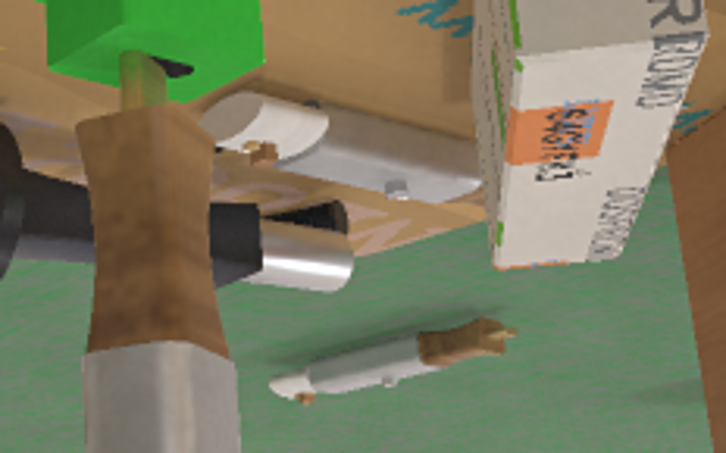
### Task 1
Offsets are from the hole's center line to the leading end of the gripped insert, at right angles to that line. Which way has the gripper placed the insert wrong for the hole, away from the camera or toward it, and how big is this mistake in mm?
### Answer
Toward the camera, 1 mm.

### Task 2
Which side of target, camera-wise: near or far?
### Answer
Near.

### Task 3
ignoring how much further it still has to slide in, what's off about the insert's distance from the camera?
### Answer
it's too close

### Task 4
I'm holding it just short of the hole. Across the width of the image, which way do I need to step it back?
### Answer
To the right.

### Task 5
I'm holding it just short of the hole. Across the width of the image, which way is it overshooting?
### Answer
To the left.

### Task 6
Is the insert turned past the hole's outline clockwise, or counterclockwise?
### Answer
clockwise

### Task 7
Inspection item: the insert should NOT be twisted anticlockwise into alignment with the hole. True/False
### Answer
False
